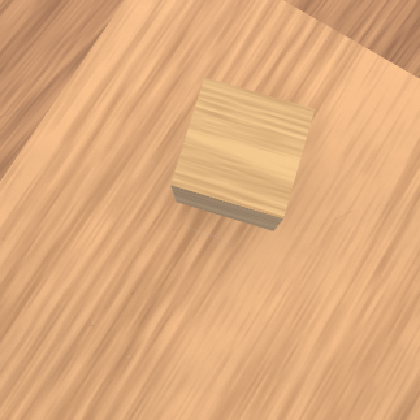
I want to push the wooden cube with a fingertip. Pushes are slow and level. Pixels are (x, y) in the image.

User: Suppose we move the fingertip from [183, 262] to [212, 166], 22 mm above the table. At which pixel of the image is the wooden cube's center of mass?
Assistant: [241, 158]

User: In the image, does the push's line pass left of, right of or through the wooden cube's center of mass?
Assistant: Left of it

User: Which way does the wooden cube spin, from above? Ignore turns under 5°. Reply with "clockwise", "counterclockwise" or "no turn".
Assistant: clockwise
